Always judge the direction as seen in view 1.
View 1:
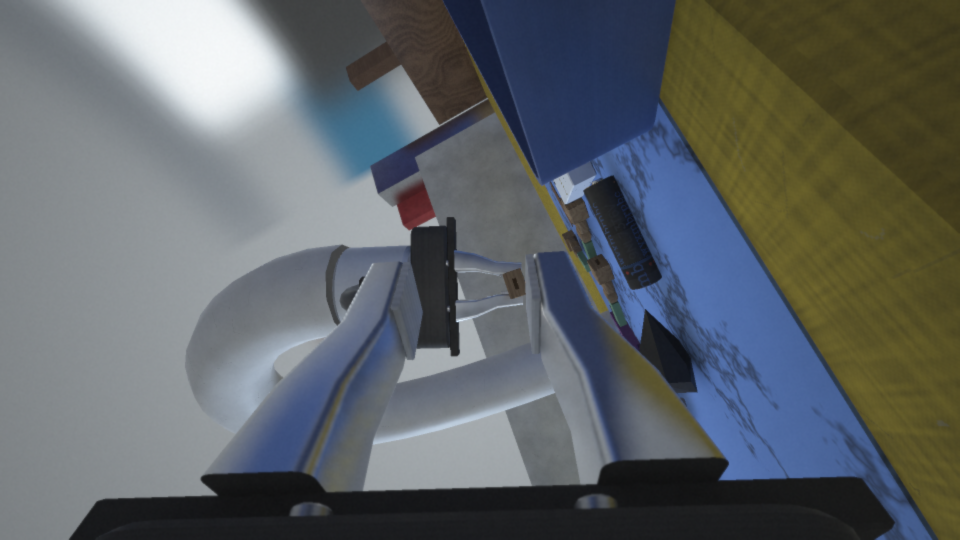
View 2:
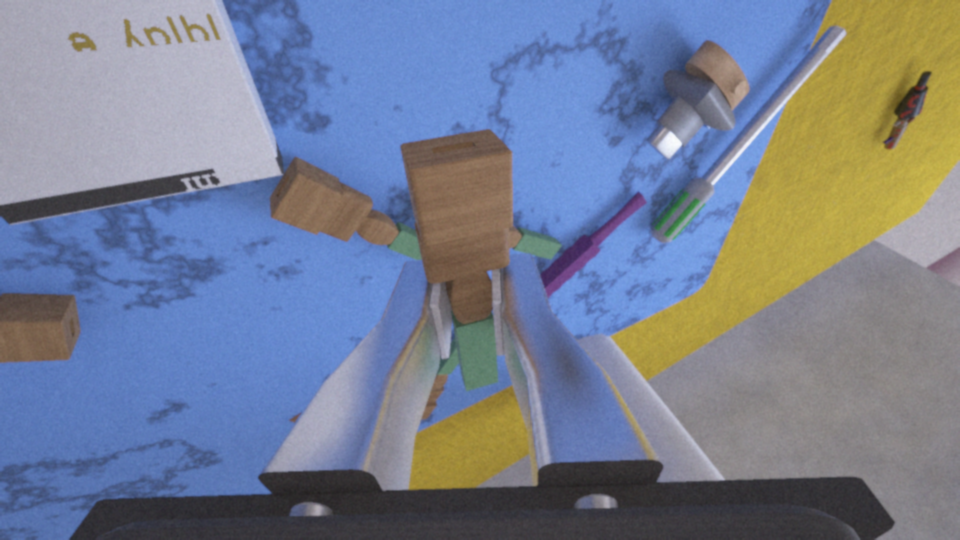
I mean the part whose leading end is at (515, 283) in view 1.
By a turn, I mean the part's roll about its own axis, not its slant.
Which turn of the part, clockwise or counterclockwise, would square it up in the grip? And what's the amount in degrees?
Clockwise, 17°

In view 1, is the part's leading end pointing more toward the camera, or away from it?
Toward

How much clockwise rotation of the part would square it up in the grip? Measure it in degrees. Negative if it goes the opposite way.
+17
